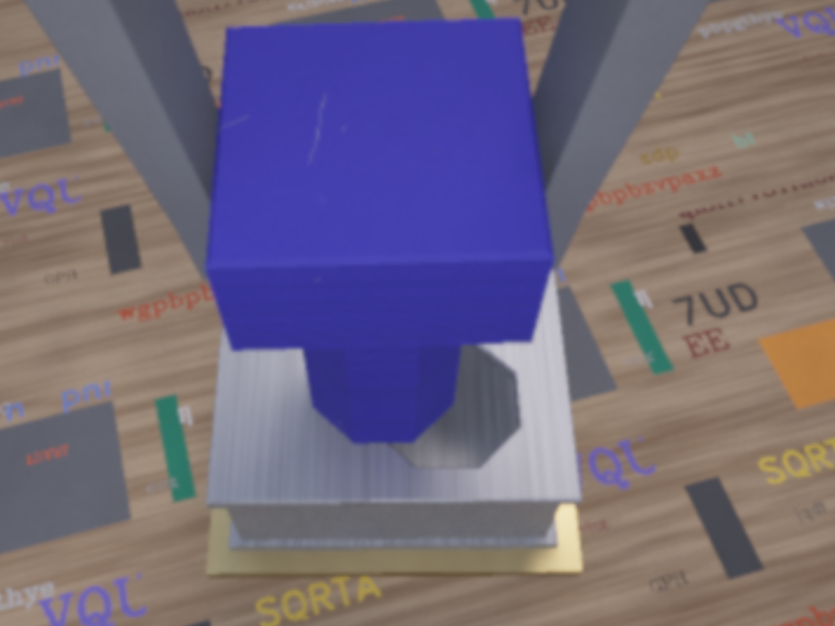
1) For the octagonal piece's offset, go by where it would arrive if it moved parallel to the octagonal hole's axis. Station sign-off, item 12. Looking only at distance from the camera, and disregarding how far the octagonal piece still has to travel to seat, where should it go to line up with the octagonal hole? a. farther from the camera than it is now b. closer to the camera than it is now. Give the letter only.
b
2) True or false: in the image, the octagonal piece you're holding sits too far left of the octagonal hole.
True
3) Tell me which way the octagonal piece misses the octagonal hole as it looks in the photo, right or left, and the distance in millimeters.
Left, 16.8 millimeters
